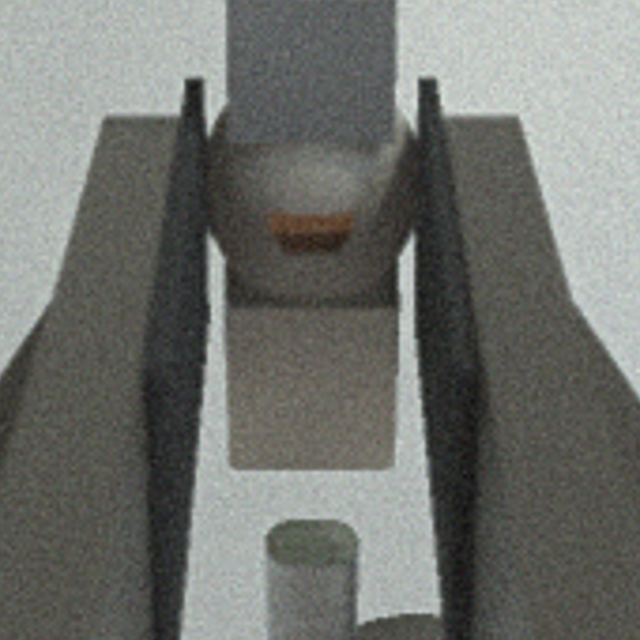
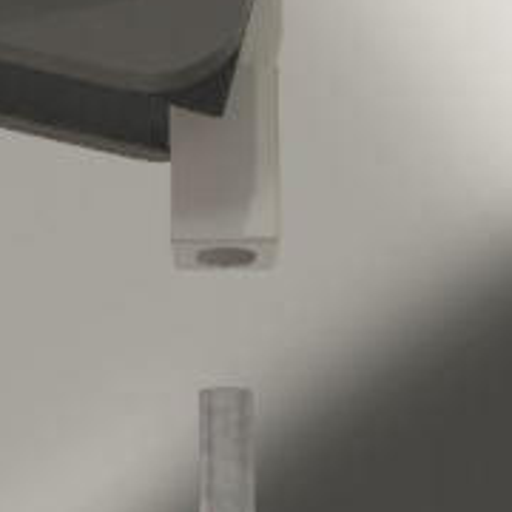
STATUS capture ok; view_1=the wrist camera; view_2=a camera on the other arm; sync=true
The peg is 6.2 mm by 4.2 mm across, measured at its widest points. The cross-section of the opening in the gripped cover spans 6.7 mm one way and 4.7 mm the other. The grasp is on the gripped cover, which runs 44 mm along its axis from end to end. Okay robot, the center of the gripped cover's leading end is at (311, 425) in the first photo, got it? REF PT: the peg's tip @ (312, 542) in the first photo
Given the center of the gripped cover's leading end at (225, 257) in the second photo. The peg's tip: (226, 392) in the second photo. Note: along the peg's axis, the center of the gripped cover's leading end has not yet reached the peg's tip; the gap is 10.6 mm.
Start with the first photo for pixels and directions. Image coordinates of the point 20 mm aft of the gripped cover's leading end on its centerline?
(311, 172)

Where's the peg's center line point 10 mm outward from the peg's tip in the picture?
(311, 432)

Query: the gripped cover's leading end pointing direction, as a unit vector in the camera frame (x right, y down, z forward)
[0.01, 0.80, 0.61]

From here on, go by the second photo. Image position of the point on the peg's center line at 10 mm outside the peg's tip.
(225, 264)

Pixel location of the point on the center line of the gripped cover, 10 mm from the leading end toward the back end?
(224, 129)

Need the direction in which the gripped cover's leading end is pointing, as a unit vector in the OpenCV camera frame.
[0.01, 1.00, -0.01]

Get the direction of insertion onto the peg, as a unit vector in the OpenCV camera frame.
[0.01, 1.00, -0.01]

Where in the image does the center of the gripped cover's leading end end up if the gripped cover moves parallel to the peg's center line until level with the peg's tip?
(226, 392)

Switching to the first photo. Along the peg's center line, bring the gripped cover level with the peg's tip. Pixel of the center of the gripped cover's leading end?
(312, 542)
